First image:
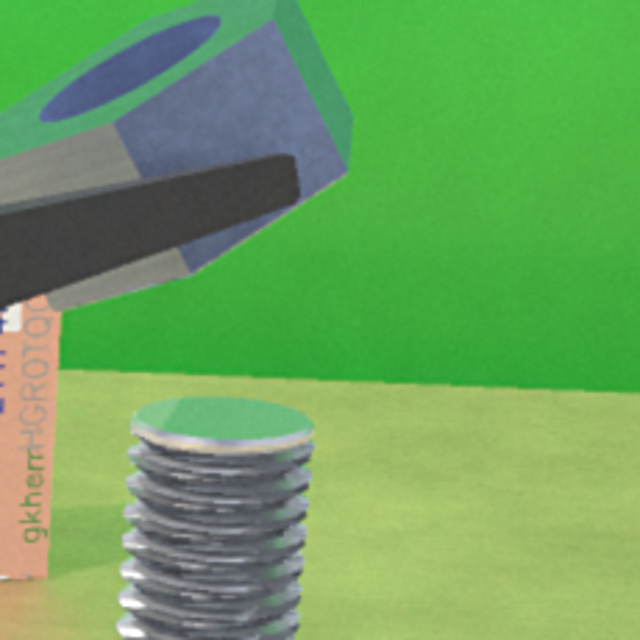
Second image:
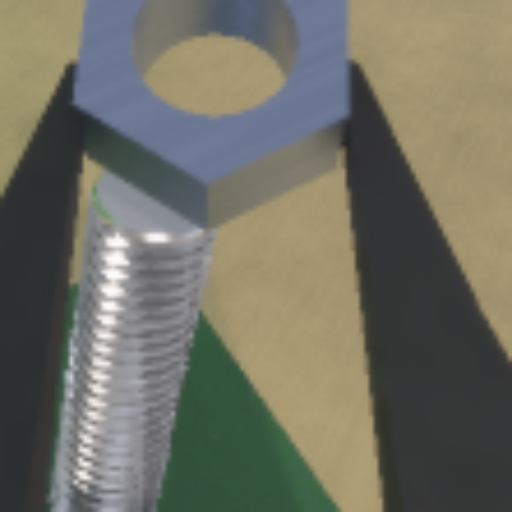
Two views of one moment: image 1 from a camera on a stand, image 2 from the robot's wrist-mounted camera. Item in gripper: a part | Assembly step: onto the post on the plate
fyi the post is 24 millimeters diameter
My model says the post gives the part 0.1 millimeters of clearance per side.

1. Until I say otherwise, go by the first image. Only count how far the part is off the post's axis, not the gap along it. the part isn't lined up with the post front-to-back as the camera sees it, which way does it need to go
back, away from the camera
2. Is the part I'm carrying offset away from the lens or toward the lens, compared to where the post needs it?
It's offset toward the lens.
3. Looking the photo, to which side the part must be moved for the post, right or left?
Right
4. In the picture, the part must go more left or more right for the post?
More right
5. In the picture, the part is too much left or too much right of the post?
Too much left
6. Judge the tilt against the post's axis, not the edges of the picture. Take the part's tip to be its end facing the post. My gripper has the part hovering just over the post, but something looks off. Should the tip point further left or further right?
Further left.
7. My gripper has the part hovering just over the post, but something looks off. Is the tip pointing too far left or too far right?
Too far right.
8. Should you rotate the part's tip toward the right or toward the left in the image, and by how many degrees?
Toward the left, 30°
